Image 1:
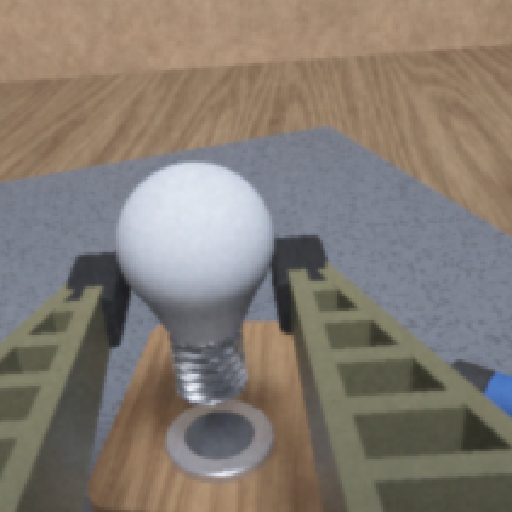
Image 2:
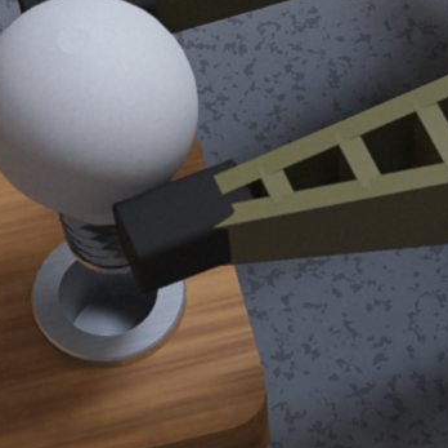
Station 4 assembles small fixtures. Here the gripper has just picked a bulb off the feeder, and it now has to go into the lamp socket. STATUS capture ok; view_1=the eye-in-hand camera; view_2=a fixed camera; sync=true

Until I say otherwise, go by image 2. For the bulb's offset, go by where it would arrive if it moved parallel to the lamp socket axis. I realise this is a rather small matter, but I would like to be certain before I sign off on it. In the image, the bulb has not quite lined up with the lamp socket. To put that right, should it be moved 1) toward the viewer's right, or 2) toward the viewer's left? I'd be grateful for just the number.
2
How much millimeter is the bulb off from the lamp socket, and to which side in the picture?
3.4 mm to the right
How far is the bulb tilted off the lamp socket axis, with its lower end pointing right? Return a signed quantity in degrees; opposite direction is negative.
0.0
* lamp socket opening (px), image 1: x=219, y=434
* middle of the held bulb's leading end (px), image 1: x=211, y=384
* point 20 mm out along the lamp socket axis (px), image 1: x=211, y=368
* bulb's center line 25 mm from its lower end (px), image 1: x=200, y=291
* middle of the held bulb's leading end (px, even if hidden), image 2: x=115, y=233
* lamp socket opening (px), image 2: x=108, y=291
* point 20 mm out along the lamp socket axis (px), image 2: x=94, y=233
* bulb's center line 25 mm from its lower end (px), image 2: x=97, y=150
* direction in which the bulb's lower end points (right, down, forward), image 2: [0.00, 0.45, 0.89]
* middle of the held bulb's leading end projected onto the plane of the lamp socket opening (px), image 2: x=126, y=285
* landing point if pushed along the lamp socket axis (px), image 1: x=218, y=443
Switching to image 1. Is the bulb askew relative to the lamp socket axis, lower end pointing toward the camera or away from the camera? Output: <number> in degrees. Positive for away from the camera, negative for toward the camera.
0.0
